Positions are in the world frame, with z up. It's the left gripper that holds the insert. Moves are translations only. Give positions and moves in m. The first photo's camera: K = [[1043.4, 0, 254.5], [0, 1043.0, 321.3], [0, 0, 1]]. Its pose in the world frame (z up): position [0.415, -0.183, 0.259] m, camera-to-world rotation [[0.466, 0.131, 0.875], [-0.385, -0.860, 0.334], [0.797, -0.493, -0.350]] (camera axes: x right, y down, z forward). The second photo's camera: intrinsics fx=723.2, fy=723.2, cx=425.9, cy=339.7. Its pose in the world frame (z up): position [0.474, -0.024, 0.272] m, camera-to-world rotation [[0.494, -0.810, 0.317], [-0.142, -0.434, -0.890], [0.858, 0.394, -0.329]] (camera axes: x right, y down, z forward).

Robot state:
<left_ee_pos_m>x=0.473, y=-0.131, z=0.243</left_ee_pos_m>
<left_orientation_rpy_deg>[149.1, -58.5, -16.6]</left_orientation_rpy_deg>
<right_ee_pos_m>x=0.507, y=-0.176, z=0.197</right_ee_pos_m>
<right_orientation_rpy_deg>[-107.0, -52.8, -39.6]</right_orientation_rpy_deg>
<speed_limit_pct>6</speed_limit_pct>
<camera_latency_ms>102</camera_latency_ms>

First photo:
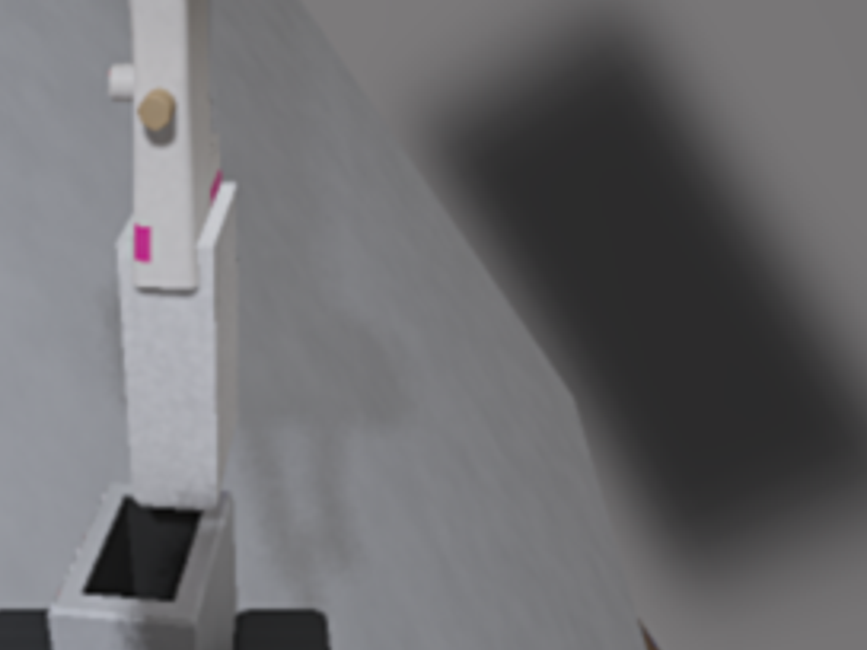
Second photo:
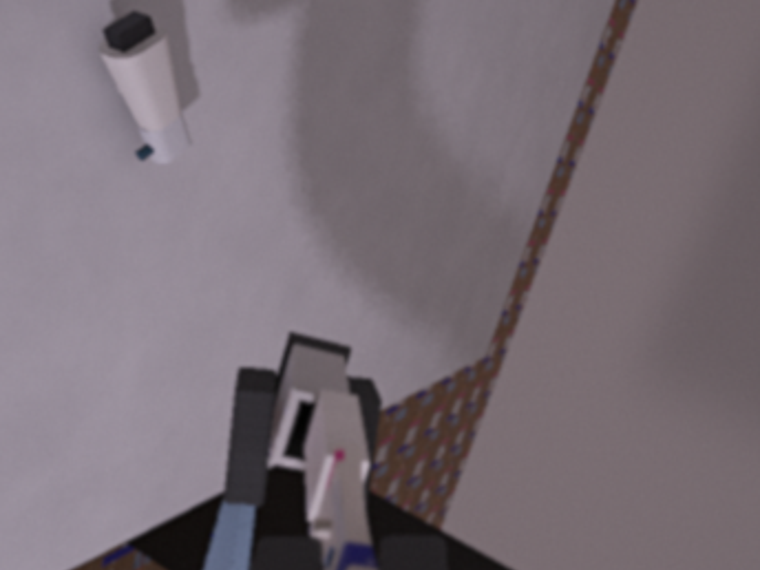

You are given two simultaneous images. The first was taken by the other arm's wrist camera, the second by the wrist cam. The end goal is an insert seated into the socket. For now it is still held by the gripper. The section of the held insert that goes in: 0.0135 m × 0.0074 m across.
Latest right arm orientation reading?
[-107.0, -52.8, -39.6]
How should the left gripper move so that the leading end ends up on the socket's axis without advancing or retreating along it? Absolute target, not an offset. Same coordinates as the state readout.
x=0.467, y=-0.134, z=0.241
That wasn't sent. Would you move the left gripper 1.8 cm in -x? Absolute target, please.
x=0.455, y=-0.131, z=0.243
